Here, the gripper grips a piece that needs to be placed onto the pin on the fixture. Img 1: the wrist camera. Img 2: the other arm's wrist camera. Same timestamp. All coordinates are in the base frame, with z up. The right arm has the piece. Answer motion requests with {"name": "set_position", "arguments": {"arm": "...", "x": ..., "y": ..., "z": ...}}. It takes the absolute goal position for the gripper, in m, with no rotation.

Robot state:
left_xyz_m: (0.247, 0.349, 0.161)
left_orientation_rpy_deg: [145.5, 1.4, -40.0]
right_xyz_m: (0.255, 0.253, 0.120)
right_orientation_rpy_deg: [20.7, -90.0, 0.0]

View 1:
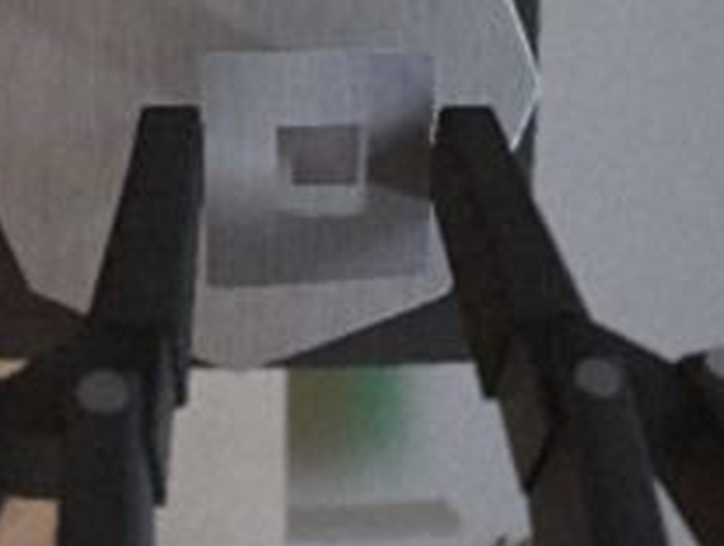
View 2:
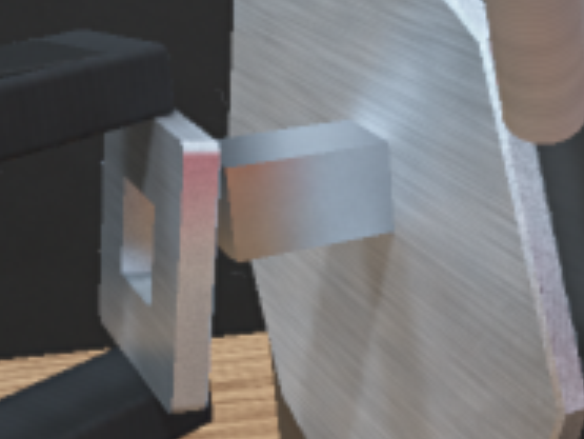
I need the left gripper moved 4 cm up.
{"name": "set_position", "arguments": {"arm": "left", "x": 0.247, "y": 0.349, "z": 0.201}}
